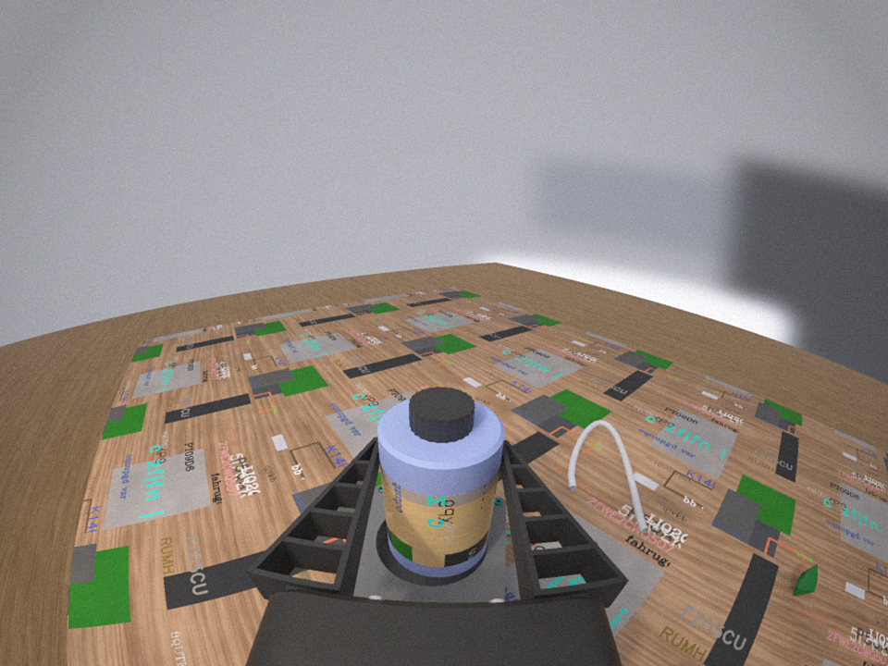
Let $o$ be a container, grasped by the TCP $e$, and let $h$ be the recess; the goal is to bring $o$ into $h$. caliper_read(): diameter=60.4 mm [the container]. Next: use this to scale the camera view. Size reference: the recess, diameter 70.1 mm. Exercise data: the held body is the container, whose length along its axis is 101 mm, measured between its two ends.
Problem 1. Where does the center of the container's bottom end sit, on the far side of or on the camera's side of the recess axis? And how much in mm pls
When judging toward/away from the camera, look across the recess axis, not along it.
camera's side, 1 mm
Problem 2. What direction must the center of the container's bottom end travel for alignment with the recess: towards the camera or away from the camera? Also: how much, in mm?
away, 1 mm
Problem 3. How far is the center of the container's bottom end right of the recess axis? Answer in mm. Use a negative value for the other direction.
+4
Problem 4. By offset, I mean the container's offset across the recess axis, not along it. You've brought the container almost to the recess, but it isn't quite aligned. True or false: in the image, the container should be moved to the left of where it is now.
True
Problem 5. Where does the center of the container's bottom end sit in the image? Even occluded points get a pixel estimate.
[437, 539]
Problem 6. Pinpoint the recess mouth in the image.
[431, 539]
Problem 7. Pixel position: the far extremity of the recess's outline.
[432, 501]
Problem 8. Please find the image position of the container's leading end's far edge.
[438, 507]
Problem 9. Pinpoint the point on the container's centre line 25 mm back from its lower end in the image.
[438, 513]
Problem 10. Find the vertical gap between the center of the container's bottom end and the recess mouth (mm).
2 mm
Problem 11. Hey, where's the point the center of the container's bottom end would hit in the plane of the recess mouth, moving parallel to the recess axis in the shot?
[437, 541]
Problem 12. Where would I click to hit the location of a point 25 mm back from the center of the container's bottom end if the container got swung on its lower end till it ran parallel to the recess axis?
[438, 513]
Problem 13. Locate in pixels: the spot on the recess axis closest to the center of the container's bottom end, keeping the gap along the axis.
[431, 537]
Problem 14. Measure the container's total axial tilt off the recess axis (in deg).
0°
